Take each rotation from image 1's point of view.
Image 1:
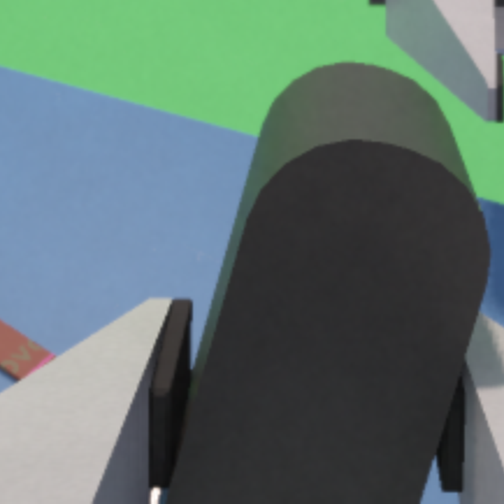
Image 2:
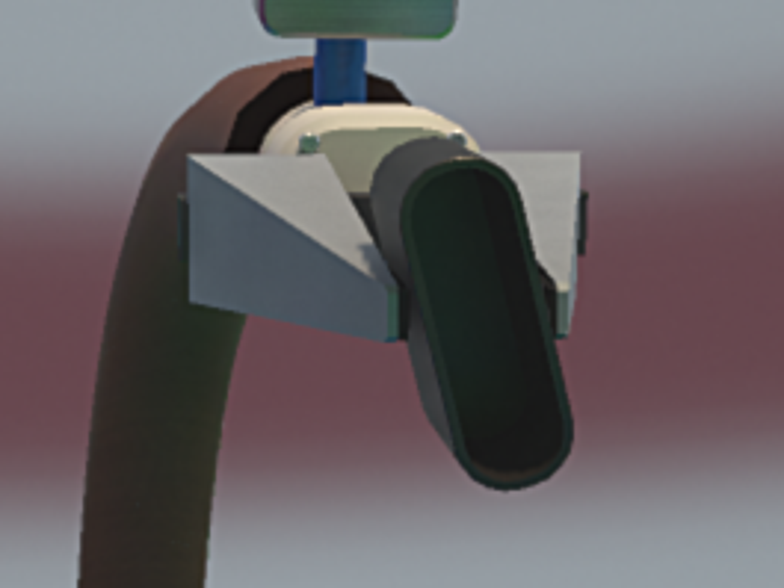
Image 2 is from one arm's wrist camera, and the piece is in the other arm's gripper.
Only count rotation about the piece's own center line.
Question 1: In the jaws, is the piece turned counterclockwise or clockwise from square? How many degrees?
Clockwise, 15 deg
